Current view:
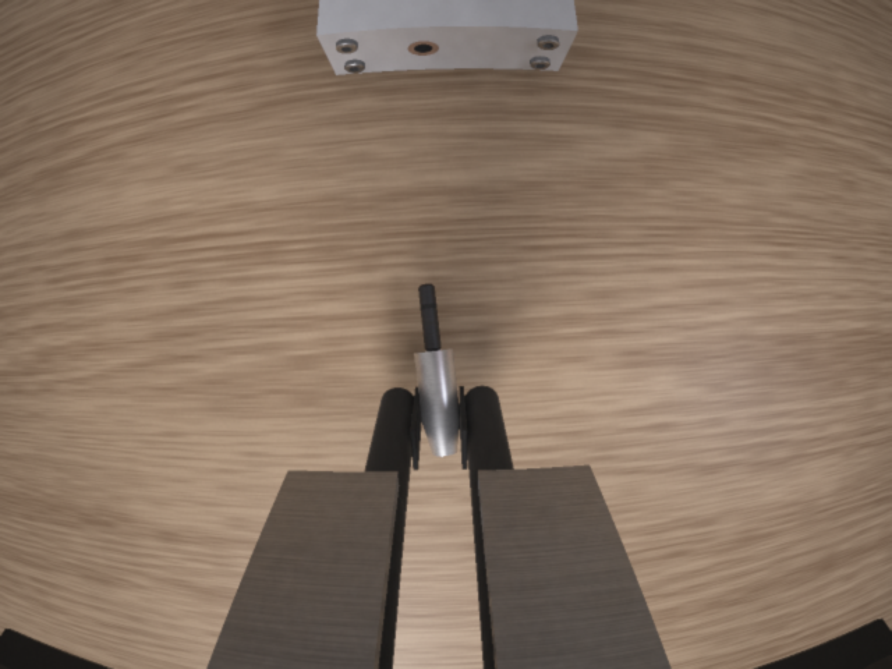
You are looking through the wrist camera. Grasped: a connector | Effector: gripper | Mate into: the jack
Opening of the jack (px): (423, 48)
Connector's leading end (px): (426, 284)
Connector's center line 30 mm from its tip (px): (441, 426)
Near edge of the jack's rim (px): (423, 43)
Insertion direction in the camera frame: [-0.02, -1.00, -0.07]
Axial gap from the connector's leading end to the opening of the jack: 5.28 cm
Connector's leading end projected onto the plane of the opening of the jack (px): (422, 55)
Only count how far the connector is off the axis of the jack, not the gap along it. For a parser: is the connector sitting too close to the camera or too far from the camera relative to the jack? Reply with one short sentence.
It is too far from the camera.
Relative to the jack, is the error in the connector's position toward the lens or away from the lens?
Away from the lens
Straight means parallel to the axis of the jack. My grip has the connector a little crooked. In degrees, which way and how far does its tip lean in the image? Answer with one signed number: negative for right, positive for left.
5°
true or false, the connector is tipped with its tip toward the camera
false
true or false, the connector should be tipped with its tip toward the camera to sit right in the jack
true
